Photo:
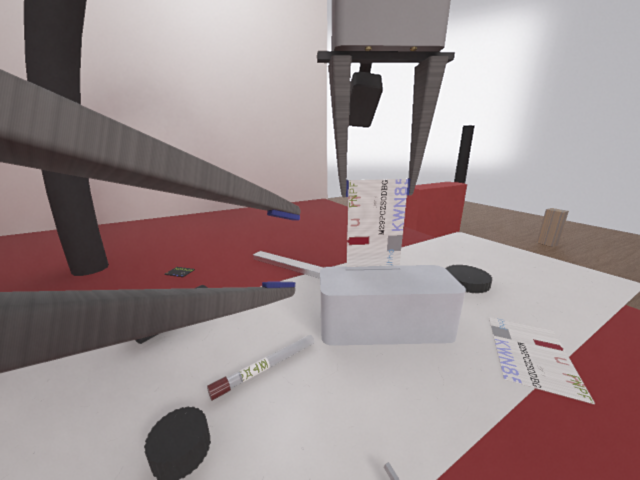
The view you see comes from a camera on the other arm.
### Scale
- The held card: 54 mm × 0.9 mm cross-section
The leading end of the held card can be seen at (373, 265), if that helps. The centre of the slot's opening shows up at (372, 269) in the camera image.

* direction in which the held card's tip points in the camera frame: [0.01, 0.94, 0.34]
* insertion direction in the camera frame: [0.01, 0.94, 0.34]
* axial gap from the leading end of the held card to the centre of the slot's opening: 5 mm
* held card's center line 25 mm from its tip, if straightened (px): (374, 242)
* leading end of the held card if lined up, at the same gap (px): (372, 265)
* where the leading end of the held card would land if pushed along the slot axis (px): (373, 270)
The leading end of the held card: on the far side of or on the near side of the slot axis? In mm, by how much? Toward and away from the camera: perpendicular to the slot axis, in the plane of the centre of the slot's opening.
Unclear from this view: probably between 8 mm to the near side and 2 mm to the far side. A closer look or another angle would help.
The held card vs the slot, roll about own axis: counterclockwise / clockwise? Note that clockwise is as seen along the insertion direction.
counterclockwise
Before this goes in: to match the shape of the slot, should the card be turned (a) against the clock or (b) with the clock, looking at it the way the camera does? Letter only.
b
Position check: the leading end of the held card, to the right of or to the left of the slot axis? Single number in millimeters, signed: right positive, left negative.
0
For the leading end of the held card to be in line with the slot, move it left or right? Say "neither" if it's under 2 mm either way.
neither
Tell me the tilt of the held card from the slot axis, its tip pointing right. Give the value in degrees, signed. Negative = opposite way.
0
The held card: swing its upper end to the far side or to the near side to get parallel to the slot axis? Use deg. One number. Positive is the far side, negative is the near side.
0
